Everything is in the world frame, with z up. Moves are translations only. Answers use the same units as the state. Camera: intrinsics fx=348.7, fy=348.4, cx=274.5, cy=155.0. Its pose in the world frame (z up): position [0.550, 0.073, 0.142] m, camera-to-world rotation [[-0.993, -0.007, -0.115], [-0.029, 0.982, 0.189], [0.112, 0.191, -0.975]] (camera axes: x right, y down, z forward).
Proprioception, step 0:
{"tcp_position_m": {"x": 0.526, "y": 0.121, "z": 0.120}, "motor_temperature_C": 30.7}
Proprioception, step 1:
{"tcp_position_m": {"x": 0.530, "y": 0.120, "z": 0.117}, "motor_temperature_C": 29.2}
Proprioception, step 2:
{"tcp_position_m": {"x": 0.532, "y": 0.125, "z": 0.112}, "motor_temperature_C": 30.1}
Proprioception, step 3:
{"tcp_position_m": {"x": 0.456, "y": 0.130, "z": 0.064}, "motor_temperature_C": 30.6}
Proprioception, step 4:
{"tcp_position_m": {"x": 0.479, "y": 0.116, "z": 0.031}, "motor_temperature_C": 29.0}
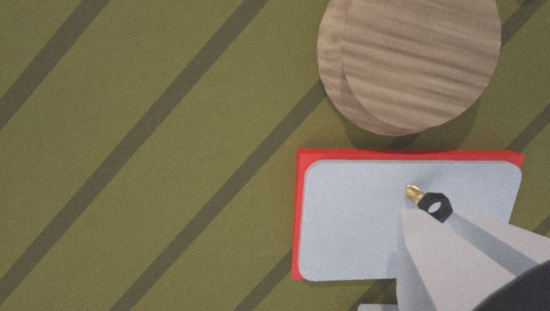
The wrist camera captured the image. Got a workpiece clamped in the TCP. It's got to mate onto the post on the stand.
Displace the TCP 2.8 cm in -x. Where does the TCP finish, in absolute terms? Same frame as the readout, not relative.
{"x": 0.451, "y": 0.116, "z": 0.031}
